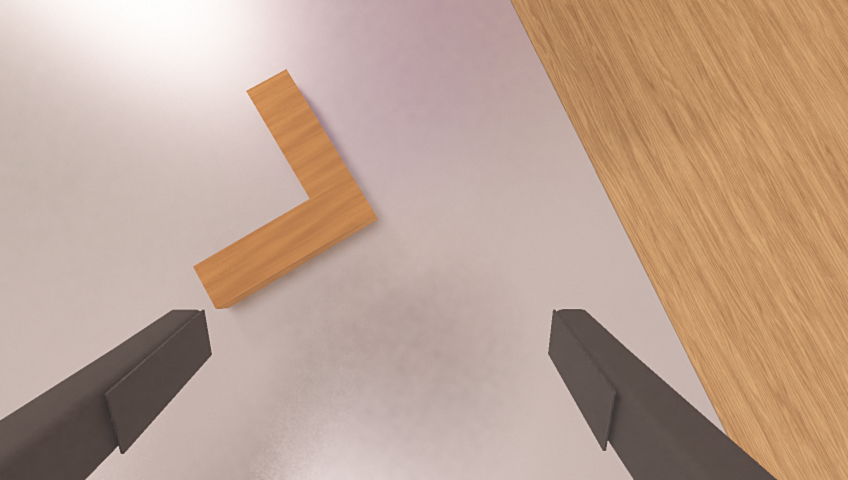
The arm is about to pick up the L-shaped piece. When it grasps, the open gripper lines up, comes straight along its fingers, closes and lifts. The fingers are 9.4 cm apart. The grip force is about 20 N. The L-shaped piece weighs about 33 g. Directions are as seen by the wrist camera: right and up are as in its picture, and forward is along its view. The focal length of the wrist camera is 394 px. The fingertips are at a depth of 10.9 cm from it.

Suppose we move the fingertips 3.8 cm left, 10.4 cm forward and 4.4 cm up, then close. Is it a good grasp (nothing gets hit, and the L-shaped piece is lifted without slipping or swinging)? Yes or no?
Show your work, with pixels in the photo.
Open fingertips: (244, 205) and (418, 206)
Their height above the table: 0.9 cm
Way in: clear.
The fingers overlap it by 0.8 cm from their tips.
Width at the pads: 5.2 cm
Once gripped, the pads press on it about 20° from head-on.
Weight: about 33 g
Center of mass: (294, 195)
The pads can hold that.
Answer: Yes

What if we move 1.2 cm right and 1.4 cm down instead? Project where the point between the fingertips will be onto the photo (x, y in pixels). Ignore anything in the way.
(425, 383)

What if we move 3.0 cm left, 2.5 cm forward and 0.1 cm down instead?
(300, 318)

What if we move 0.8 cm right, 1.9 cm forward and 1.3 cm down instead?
(411, 357)

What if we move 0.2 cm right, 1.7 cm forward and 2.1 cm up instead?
(393, 254)

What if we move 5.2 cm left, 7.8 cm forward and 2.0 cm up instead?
(288, 252)

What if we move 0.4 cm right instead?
(395, 332)

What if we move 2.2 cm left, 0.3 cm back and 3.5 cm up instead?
(295, 205)
